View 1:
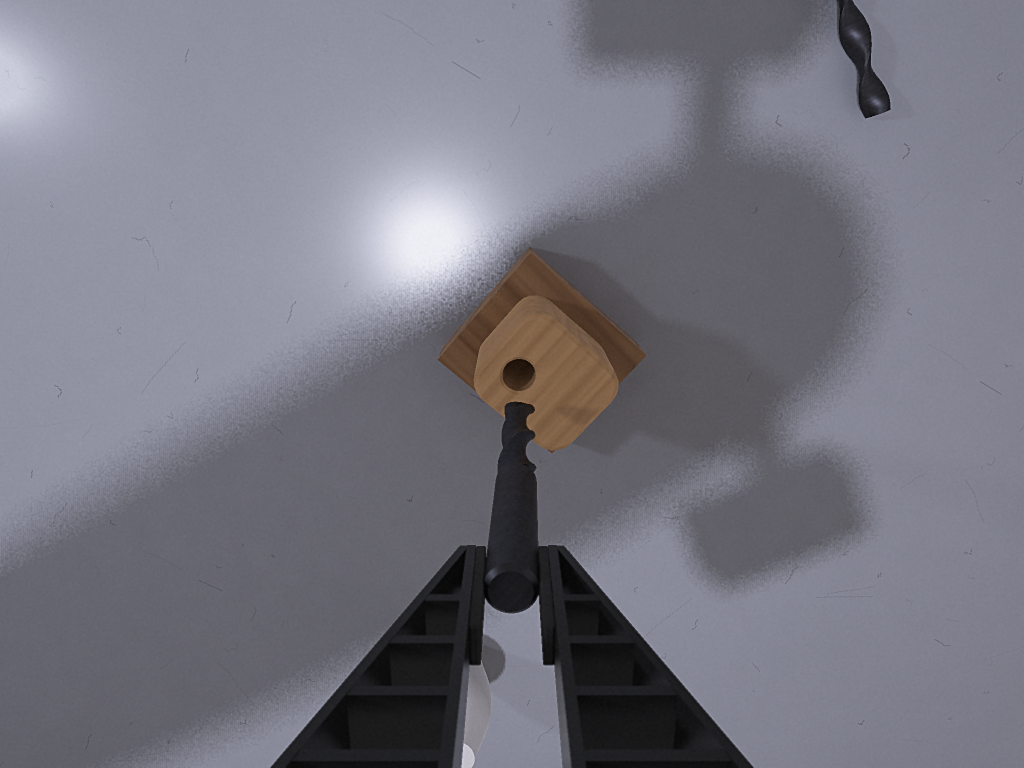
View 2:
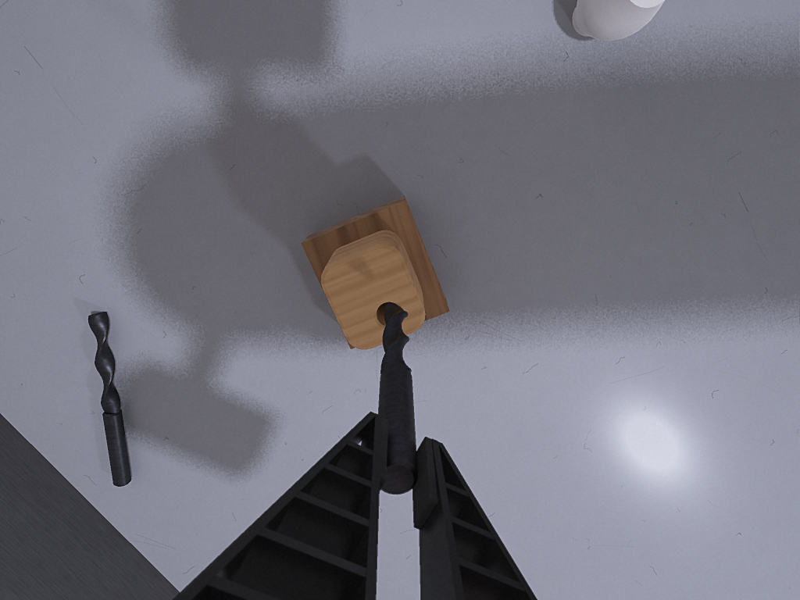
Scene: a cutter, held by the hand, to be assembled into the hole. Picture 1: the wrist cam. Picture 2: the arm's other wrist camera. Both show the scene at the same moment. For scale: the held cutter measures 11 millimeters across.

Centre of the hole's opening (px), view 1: (519, 375)
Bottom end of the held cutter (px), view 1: (519, 408)
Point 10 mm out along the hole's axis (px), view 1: (519, 383)
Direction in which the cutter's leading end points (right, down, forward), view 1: [0.03, -0.26, 0.96]
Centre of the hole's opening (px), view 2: (389, 315)
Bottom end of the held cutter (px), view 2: (396, 310)
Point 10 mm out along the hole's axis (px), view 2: (388, 321)
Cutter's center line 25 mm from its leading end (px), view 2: (396, 331)
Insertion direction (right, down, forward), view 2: [0.00, -0.30, 0.96]
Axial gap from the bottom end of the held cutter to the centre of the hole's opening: 14 mm
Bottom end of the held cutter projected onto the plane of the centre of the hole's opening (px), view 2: (396, 300)
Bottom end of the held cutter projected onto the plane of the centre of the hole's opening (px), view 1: (519, 396)

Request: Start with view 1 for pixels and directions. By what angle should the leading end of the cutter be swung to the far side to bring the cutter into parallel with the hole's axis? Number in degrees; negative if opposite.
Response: -2

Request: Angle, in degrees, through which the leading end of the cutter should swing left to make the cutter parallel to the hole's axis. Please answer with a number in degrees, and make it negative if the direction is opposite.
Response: +1

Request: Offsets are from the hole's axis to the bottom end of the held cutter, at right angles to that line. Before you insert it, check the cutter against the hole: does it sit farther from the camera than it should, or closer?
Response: Farther
